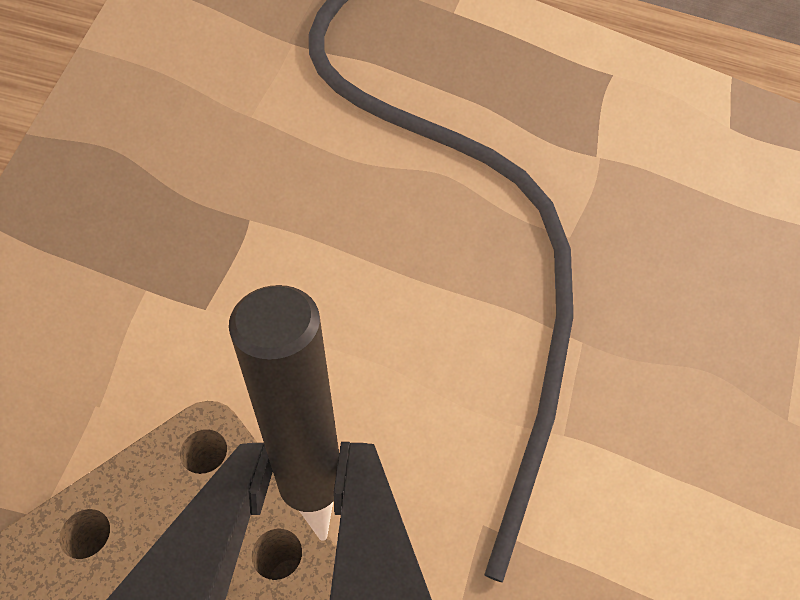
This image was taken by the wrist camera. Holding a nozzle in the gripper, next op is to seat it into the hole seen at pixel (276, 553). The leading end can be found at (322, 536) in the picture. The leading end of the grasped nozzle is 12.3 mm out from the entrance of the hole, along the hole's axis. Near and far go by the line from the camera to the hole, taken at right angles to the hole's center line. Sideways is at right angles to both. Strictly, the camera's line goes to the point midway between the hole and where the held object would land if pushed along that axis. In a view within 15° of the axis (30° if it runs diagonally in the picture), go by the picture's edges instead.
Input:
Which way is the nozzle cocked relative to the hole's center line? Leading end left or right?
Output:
left

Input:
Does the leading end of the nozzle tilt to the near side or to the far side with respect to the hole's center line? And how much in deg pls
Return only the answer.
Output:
4° to the near side

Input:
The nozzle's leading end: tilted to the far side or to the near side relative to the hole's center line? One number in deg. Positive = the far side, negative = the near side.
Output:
-4

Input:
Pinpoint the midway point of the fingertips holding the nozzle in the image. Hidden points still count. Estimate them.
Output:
(308, 451)

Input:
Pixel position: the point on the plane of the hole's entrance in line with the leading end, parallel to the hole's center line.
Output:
(327, 552)

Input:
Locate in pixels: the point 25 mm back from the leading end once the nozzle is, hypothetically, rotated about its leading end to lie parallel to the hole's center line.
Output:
(311, 496)

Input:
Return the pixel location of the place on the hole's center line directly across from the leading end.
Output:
(268, 537)
